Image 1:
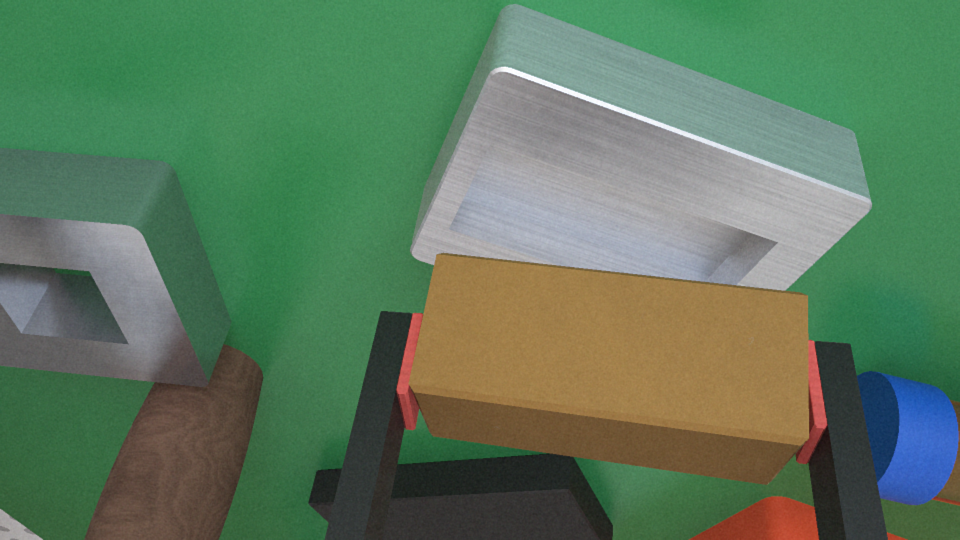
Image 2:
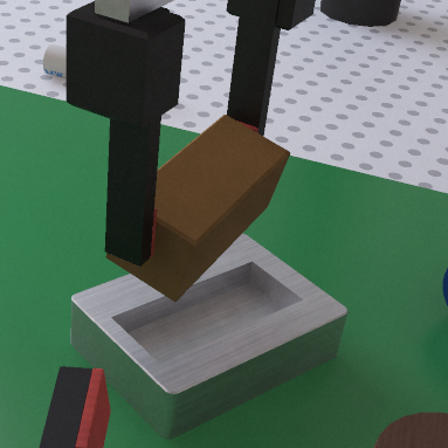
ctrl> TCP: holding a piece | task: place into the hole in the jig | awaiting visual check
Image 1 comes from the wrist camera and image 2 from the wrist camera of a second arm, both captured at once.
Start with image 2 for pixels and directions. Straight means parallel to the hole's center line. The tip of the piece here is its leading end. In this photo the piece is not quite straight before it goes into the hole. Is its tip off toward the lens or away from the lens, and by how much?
Away from the lens, 8.7°

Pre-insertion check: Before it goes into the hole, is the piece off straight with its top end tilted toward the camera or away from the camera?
Its top end is tilted 8.7° toward the camera.

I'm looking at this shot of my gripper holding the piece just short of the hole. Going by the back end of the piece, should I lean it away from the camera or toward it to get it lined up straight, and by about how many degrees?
Away from the camera, 8.7°

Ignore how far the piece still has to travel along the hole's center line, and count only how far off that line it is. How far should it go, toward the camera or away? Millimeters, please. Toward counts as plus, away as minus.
+4.4 mm

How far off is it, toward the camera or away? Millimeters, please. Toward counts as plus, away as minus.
-4.4 mm

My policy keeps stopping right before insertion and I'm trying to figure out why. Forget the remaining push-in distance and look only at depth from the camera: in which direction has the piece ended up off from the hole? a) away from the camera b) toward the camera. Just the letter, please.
a

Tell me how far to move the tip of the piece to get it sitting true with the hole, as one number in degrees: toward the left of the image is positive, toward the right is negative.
-10.0°

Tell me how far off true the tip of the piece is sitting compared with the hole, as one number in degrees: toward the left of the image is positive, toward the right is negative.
10.0°

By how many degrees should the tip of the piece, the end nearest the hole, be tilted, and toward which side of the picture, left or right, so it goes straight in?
10.0° to the right

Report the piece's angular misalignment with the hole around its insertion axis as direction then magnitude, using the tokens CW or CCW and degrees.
CCW 22.0

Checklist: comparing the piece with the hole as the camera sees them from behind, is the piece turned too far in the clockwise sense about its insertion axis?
No

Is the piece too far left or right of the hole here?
left

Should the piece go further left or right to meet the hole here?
right

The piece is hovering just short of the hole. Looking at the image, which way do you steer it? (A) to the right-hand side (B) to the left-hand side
A
